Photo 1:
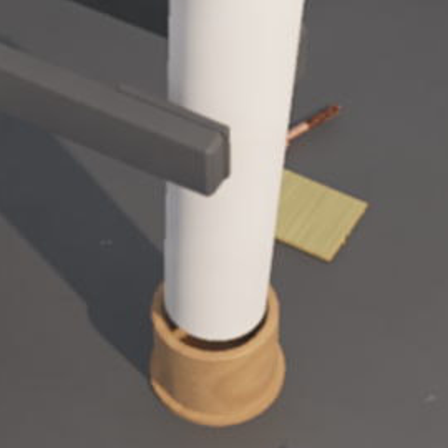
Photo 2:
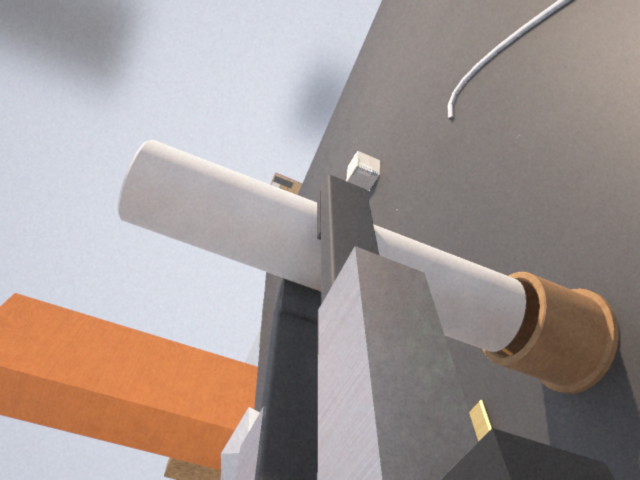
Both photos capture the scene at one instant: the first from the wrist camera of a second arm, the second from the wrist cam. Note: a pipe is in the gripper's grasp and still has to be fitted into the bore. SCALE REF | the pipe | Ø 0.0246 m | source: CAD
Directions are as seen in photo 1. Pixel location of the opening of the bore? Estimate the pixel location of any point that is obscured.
[214, 308]

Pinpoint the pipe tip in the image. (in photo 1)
[215, 299]

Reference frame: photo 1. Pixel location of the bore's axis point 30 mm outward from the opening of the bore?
[211, 223]

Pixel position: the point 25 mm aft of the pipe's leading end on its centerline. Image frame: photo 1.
[220, 227]

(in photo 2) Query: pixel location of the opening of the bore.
[508, 316]

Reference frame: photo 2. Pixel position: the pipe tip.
[500, 314]

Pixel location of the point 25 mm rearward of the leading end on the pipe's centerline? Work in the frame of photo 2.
[430, 288]

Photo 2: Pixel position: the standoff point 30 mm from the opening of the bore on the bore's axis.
[428, 286]

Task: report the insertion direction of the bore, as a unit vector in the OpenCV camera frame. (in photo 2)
[0.91, 0.34, 0.21]

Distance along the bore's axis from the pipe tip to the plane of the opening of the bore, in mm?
3.2 mm

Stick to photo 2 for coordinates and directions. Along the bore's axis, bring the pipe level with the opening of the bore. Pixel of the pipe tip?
[508, 317]

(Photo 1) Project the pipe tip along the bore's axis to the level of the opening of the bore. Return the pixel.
[215, 307]

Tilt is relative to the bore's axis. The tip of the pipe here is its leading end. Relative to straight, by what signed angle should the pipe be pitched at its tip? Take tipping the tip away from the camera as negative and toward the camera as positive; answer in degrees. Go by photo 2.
-4.0°

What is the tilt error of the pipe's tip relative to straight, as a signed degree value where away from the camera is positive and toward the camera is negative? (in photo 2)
-4.0°

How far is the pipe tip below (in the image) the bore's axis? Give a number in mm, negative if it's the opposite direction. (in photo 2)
0.2

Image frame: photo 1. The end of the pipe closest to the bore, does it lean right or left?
It leans left.

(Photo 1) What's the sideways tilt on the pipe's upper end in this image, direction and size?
Right, 4.0°
